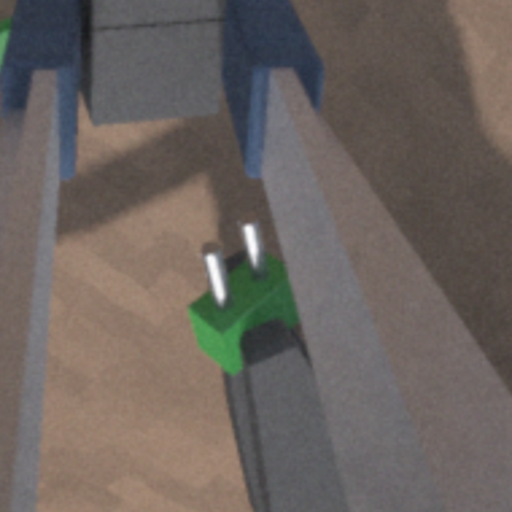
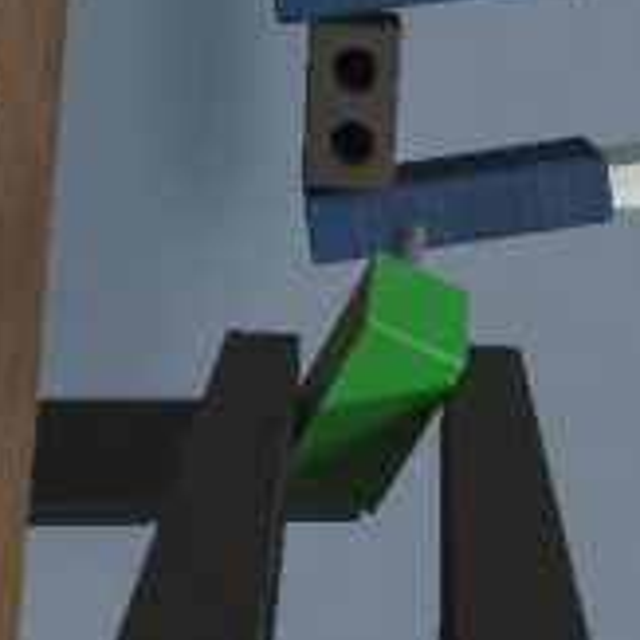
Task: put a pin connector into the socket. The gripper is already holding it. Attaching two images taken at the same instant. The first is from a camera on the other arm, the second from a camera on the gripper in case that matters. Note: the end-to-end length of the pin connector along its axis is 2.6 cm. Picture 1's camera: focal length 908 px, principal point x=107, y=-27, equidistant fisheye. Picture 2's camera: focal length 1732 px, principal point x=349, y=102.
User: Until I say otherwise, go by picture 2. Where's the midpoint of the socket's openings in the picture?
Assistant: x=351, y=107
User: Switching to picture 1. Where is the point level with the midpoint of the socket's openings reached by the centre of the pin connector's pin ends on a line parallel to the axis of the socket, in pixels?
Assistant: x=242, y=111
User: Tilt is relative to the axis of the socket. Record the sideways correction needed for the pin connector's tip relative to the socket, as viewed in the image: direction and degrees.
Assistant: Right, 13.8°
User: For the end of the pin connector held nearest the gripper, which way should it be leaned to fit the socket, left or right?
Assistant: left
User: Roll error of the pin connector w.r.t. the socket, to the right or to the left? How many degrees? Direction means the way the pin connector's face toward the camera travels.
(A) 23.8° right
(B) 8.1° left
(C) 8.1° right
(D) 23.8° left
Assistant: A
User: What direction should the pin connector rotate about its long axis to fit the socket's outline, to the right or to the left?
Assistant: left
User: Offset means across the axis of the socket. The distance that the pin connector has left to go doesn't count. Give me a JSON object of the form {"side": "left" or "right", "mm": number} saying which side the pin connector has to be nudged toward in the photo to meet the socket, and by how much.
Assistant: {"side": "left", "mm": 13.6}
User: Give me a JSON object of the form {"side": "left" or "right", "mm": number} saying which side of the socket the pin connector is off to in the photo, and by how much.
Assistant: {"side": "right", "mm": 13.6}
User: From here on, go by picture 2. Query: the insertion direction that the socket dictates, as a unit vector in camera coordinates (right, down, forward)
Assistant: [0.01, -0.12, 0.99]
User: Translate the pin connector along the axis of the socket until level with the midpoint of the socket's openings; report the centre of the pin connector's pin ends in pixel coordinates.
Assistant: x=388, y=225
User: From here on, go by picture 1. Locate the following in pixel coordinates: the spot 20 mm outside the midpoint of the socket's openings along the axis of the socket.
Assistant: x=142, y=214
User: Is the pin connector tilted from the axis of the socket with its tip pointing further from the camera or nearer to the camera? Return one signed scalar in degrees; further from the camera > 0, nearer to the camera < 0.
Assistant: -8.4
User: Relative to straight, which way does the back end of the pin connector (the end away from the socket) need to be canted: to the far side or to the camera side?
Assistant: Camera side
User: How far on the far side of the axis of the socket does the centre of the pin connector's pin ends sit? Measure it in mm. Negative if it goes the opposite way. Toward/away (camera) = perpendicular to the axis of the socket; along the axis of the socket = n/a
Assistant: -0.5
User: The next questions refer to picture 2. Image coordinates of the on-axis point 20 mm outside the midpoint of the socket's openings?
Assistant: x=348, y=134
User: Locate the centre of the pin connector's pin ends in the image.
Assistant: x=390, y=270
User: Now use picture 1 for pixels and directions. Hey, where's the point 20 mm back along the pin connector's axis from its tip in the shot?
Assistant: x=247, y=311
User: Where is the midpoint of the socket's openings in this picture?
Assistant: x=147, y=103
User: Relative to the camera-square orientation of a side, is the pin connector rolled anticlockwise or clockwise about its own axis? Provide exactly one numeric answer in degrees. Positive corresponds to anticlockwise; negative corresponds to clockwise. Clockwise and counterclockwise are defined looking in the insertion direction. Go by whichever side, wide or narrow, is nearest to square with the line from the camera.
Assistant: -32.4
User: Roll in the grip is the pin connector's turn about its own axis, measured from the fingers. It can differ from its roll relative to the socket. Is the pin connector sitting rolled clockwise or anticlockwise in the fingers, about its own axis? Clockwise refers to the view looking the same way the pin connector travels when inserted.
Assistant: clockwise
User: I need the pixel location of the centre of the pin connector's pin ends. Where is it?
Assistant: x=229, y=233
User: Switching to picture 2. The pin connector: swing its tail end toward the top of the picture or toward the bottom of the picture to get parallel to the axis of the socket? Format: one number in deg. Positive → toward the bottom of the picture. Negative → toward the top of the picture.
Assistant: -15.5
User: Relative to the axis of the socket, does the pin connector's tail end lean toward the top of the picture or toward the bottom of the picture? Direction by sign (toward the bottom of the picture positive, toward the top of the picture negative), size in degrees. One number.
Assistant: 15.5
